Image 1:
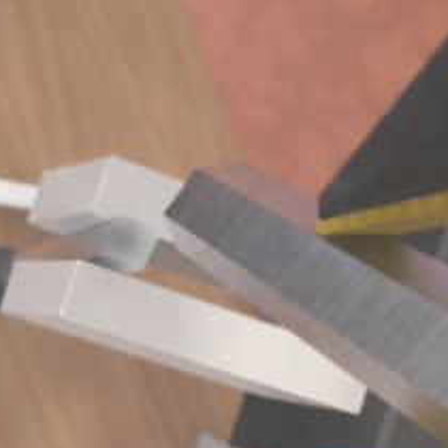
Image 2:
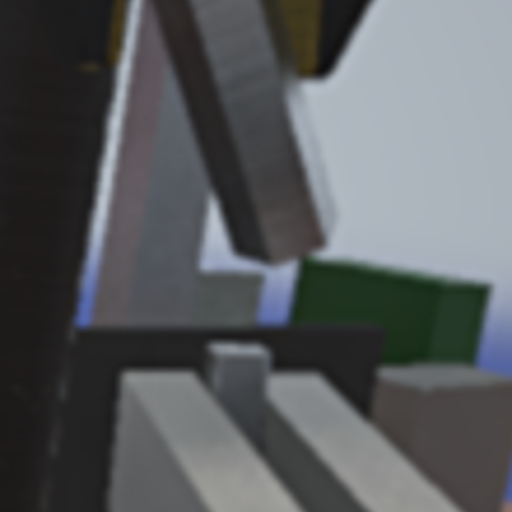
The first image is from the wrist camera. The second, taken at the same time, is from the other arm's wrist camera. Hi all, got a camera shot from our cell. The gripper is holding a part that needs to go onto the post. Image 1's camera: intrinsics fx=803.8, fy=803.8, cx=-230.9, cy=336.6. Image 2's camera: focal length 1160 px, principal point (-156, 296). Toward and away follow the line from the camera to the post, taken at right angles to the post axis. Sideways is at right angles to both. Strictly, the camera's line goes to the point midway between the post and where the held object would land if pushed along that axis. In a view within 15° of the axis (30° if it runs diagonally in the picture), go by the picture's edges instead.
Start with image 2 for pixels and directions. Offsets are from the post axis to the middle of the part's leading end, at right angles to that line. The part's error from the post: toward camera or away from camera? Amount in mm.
Toward camera, 1 mm.
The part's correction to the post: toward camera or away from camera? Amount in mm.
Away from camera, 1 mm.
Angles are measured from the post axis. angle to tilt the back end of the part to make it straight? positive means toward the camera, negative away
-30°
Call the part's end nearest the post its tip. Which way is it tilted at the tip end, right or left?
right
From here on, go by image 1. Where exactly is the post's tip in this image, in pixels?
(131, 241)
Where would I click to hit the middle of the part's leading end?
(208, 205)
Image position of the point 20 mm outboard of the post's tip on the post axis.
(204, 220)
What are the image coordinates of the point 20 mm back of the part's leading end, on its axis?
(327, 279)
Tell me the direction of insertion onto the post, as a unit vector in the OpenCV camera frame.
[0.02, 0.01, 1.00]
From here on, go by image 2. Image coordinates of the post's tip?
(238, 349)
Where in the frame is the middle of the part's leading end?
(285, 238)
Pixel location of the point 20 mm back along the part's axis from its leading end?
(242, 94)
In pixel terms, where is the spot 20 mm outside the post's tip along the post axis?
(251, 188)
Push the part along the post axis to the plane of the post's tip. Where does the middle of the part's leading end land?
(275, 354)
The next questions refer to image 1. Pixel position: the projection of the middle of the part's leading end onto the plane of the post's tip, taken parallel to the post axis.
(156, 222)
